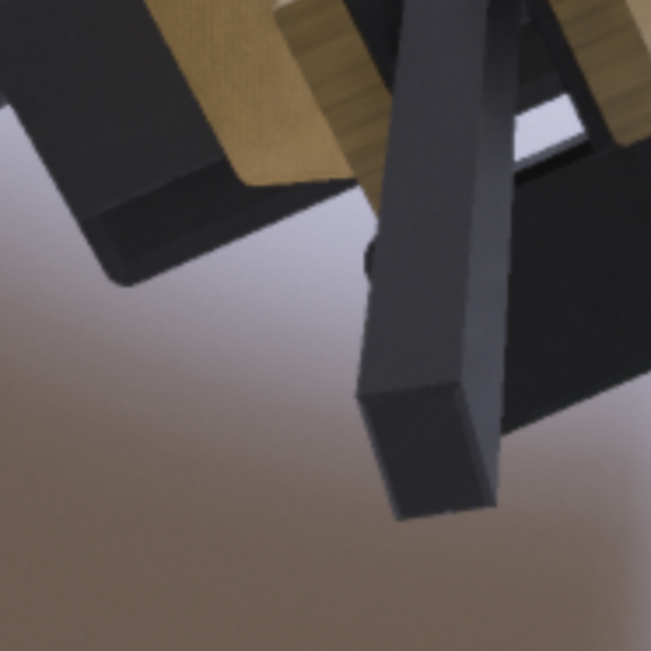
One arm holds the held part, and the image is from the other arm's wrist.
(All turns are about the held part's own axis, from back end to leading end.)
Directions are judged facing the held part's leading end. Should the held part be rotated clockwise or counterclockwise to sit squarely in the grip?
counterclockwise

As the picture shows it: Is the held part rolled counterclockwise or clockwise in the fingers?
clockwise

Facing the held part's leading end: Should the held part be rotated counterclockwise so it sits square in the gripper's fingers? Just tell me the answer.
yes

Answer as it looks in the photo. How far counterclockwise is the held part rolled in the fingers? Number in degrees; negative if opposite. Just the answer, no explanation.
-13
